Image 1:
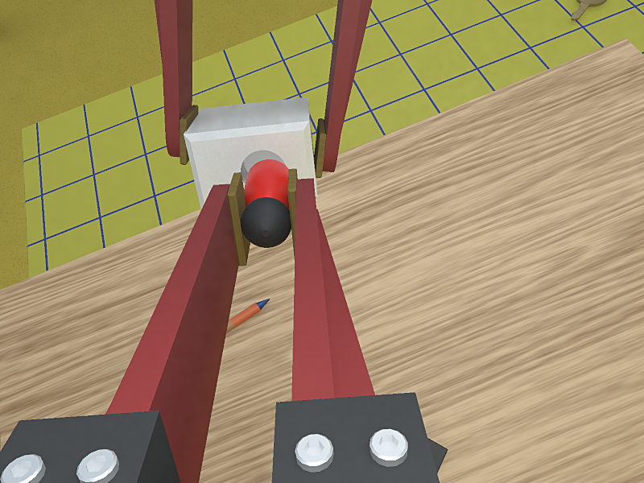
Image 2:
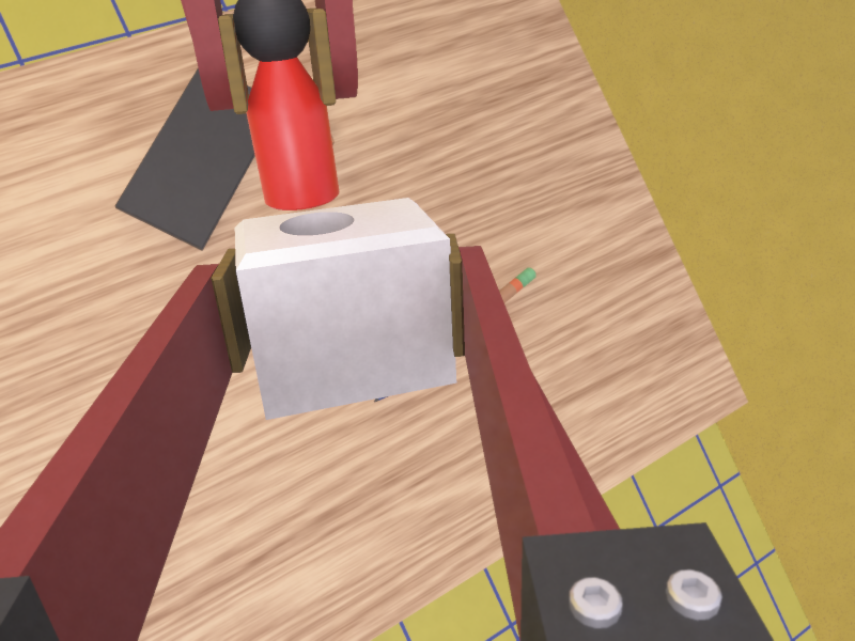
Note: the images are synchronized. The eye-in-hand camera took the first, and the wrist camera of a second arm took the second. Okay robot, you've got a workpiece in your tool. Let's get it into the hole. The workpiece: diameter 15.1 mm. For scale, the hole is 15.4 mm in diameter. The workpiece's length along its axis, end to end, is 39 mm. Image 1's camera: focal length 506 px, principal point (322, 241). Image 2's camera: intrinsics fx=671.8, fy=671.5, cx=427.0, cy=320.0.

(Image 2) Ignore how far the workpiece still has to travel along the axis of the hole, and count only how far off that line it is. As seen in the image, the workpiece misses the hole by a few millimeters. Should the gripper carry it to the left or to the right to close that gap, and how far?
To the right, 2.2 mm
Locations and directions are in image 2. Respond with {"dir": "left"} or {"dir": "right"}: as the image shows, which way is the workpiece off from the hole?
{"dir": "left"}
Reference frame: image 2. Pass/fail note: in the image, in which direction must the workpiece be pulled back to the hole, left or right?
Right
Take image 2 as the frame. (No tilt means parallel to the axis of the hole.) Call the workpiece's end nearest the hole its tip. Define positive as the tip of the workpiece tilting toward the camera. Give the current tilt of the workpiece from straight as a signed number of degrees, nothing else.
-2
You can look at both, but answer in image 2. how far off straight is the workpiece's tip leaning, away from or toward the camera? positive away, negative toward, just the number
+2°
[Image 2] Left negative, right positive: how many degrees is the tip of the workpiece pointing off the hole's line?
2°
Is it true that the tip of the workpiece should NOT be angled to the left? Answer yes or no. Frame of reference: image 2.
no
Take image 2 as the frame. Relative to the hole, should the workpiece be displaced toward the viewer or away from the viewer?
Toward the viewer
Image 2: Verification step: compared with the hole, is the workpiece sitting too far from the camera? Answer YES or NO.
YES
